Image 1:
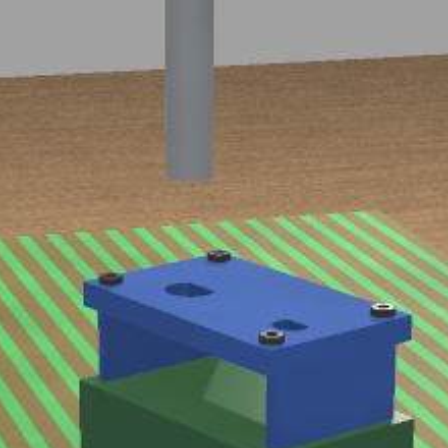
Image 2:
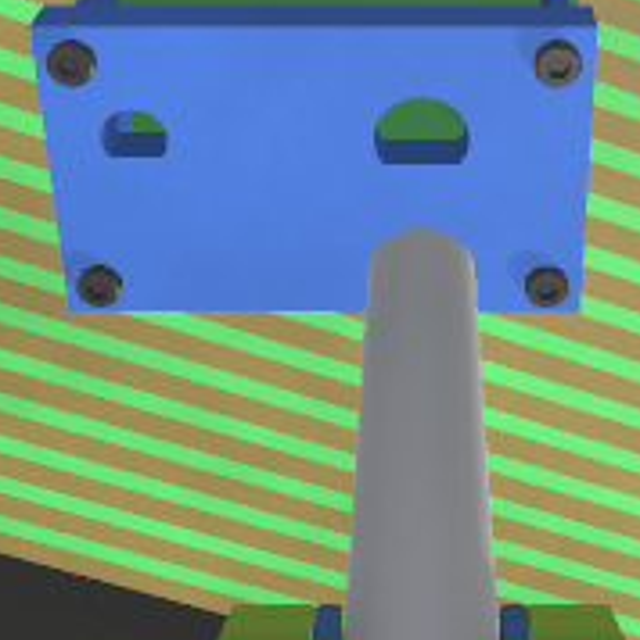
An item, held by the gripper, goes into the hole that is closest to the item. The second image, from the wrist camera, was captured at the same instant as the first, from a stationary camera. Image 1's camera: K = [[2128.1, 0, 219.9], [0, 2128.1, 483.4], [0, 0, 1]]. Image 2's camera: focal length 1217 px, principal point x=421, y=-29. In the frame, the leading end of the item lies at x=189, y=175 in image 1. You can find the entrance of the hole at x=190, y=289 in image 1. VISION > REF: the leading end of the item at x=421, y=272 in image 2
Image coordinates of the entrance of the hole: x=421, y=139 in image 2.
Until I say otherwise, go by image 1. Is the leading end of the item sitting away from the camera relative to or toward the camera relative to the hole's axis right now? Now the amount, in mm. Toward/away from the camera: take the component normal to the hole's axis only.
0.0 mm
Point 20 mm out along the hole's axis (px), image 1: x=190, y=218
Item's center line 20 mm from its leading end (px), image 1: x=189, y=101
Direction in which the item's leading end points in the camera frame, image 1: [0.00, 0.93, 0.36]
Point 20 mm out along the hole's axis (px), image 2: x=421, y=218
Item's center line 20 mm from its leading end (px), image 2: x=421, y=387
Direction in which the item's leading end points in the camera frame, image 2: [0.00, -0.39, 0.92]
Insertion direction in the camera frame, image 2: [0.00, -0.39, 0.92]
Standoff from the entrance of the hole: 31.8 mm
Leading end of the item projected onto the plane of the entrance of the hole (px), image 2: x=421, y=138
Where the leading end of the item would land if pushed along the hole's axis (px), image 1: x=189, y=289
